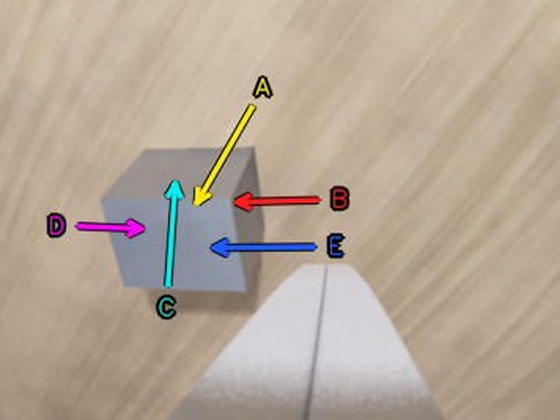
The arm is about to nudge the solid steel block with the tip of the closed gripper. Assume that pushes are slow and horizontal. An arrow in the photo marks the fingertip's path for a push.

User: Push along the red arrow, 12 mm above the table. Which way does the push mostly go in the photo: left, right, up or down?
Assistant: left

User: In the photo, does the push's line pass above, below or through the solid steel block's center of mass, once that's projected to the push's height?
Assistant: Through it

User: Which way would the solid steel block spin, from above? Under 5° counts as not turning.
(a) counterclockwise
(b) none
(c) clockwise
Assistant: b
